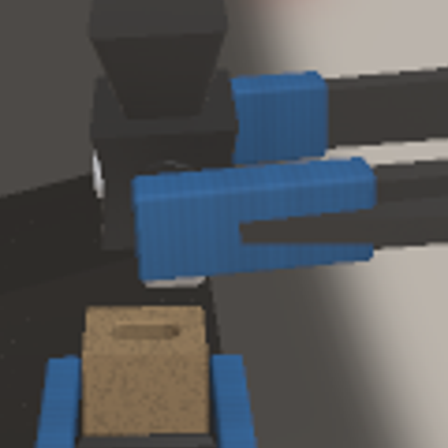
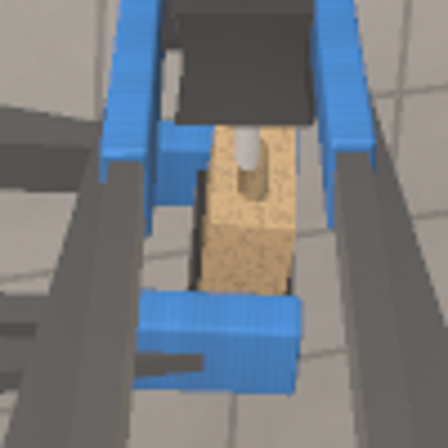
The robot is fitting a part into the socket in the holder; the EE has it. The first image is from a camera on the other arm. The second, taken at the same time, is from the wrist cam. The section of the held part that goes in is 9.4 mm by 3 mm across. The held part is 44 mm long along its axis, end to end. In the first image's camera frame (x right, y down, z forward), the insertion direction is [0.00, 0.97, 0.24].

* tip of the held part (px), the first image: [174, 280]
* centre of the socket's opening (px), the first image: [144, 329]
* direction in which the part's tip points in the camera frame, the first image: [0.05, 0.93, 0.36]
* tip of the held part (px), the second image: [248, 142]
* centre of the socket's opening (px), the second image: [254, 165]
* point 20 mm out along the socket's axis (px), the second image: [271, 60]
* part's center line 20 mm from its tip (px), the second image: [247, 22]
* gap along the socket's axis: 9.7 mm
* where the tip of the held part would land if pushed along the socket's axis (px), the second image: [240, 192]
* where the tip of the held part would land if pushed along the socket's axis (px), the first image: [174, 336]

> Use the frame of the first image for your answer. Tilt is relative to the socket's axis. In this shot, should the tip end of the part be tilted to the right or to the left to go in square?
It should be tilted to the left.

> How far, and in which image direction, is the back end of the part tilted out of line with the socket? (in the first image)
3.1° to the left

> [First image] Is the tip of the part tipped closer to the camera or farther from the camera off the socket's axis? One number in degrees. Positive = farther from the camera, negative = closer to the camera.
7.1

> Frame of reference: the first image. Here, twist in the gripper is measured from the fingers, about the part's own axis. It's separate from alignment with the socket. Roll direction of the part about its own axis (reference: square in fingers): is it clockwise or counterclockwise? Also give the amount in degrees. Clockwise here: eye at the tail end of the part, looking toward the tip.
clockwise, 3.2°

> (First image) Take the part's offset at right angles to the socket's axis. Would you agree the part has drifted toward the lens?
Yes

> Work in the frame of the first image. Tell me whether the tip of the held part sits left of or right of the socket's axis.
right

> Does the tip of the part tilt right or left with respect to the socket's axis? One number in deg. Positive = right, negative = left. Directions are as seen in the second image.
7.3

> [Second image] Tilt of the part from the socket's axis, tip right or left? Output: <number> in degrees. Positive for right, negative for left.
7.3

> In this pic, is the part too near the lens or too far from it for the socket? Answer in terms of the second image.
Too near

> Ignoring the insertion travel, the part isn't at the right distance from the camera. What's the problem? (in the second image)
It's too close to the camera.
